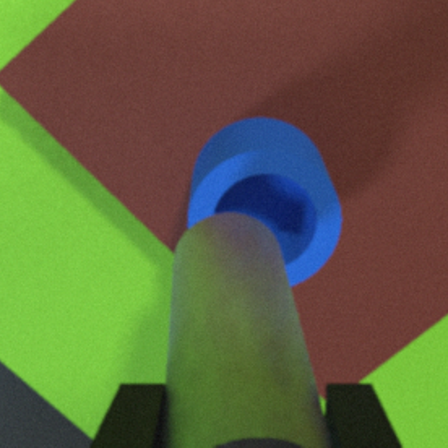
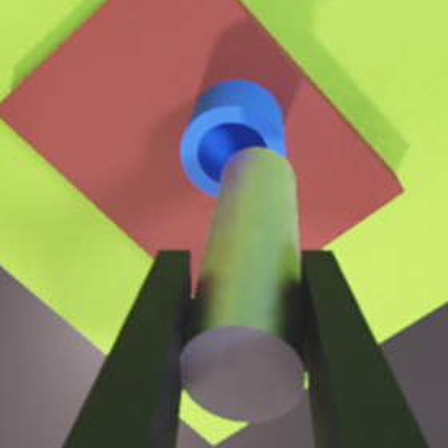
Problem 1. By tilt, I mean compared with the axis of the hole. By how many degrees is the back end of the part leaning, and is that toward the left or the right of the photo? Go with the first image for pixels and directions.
2°, toward the right.

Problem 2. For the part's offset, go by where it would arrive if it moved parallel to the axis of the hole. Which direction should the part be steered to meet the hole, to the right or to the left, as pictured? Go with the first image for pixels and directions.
It should be steered to the right.

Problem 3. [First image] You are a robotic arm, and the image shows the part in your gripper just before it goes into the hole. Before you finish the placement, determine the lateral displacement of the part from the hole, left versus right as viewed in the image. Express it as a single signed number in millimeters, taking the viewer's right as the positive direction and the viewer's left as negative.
-5.7 mm
